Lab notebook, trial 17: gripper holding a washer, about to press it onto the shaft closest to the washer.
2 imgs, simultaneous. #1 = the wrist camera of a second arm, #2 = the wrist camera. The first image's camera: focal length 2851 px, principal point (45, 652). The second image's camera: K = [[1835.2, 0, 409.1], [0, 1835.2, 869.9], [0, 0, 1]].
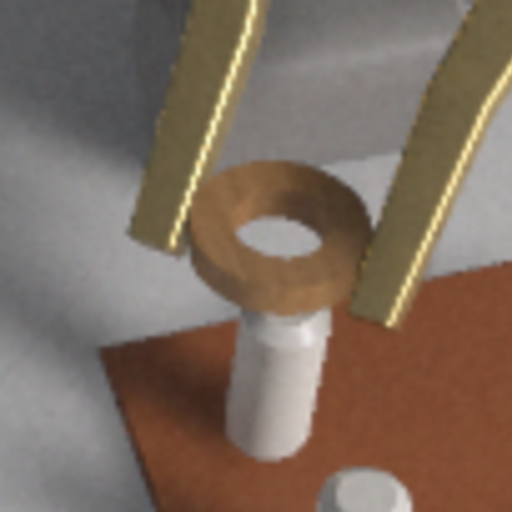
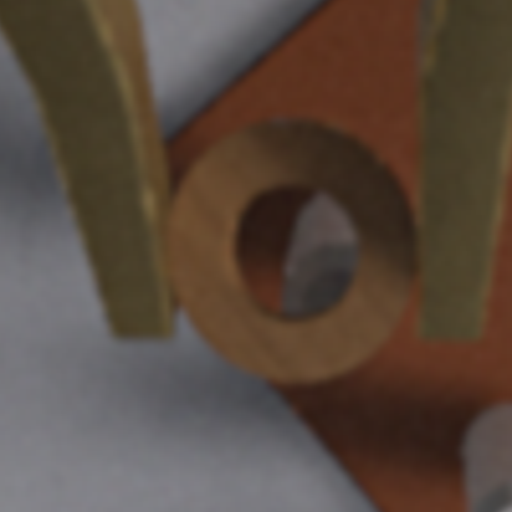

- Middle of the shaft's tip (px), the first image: (288, 303)
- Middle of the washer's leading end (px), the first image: (277, 251)
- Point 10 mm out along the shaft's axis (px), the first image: (297, 250)
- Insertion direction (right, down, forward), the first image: [-0.03, 0.51, 0.86]
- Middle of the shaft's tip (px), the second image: (339, 307)
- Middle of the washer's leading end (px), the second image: (296, 248)
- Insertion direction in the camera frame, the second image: [0.00, -0.53, 0.85]
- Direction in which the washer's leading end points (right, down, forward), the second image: [0.04, -0.43, 0.90]
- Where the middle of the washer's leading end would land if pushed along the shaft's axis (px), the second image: (297, 244)
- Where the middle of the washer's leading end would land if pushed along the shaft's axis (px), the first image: (275, 259)
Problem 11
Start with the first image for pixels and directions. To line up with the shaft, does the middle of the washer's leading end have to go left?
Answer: No
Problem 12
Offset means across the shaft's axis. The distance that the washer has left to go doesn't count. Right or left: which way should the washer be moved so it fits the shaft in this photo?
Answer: right
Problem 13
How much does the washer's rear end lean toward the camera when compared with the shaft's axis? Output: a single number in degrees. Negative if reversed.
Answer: -7.0
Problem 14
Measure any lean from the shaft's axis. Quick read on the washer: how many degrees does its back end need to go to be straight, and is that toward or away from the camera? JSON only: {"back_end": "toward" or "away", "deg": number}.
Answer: {"back_end": "toward", "deg": 7.0}
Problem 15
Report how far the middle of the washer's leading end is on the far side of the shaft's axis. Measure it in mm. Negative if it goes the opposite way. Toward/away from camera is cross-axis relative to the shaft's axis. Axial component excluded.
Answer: 6.2
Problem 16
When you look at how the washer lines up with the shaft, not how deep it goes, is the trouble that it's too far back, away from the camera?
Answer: Yes
